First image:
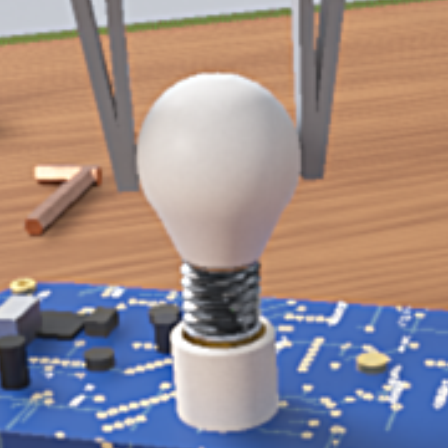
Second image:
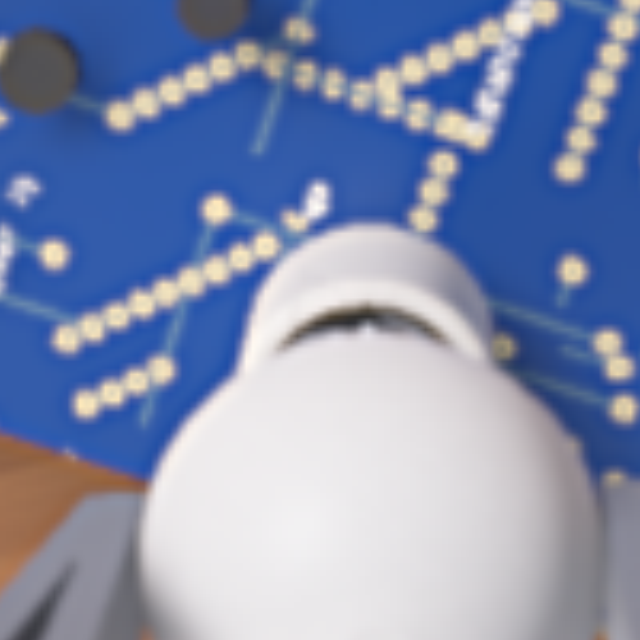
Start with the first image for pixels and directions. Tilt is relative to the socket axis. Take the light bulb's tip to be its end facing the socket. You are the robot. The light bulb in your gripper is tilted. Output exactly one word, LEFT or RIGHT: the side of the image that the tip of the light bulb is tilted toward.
LEFT
